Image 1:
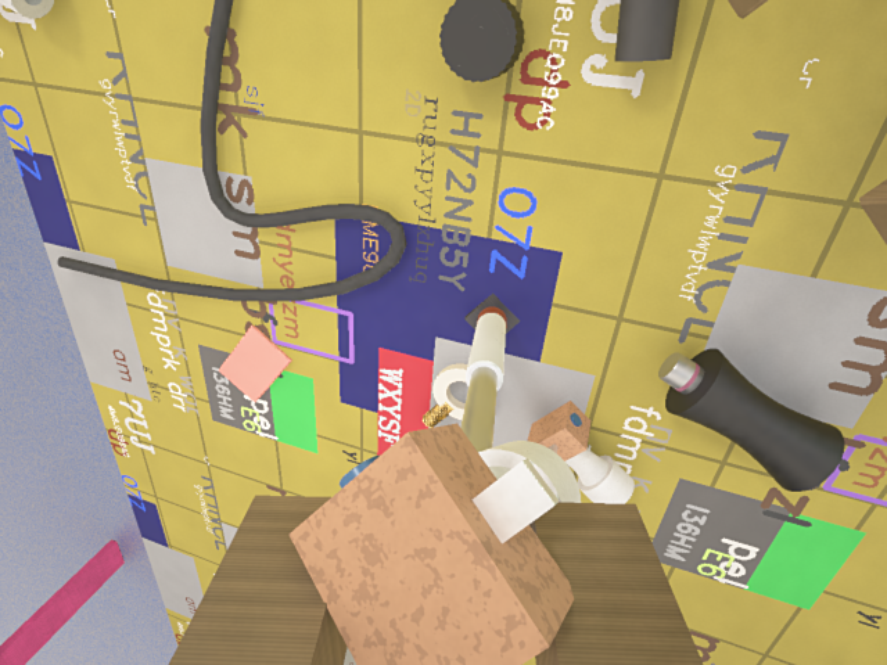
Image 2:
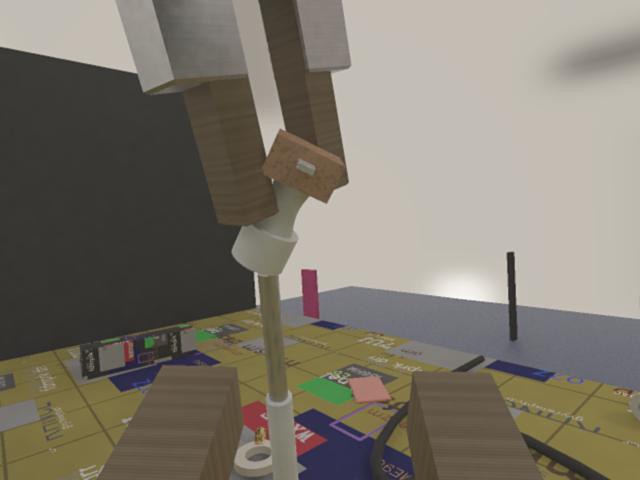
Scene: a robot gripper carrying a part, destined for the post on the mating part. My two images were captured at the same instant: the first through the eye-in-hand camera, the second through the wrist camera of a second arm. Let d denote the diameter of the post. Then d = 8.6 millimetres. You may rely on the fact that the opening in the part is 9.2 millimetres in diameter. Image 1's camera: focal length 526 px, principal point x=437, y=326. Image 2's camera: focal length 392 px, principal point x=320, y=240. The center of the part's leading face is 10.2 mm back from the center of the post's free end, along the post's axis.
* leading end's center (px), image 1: x=525, y=496
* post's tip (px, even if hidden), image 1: x=468, y=495
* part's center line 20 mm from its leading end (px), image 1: x=487, y=523
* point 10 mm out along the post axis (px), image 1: x=463, y=527
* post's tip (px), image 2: x=267, y=272
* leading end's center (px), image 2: x=257, y=260
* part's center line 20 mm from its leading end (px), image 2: x=279, y=213
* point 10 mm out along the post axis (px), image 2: x=265, y=249
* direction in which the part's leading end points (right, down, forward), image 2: [-0.44, 0.85, 0.29]
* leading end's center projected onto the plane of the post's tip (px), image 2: x=259, y=286
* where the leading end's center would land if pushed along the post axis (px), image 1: x=524, y=465

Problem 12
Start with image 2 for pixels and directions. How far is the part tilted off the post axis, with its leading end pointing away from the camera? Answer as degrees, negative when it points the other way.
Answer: 6.0

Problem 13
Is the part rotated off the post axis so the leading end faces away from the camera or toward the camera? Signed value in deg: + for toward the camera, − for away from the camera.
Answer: -6.0

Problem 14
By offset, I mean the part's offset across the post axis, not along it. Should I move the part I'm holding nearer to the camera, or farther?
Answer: I should move it farther.

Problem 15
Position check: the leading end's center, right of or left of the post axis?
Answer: left

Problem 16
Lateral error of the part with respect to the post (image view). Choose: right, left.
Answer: Left

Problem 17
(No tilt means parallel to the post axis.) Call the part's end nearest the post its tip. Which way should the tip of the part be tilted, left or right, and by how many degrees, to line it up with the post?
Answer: Right, 27.8 degrees

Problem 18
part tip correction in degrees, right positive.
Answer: 27.8

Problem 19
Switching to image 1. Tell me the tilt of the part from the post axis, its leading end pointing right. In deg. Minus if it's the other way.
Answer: 18.2

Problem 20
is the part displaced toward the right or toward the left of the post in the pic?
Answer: toward the right

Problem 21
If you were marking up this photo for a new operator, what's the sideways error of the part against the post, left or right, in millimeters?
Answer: Right, 10.8 mm
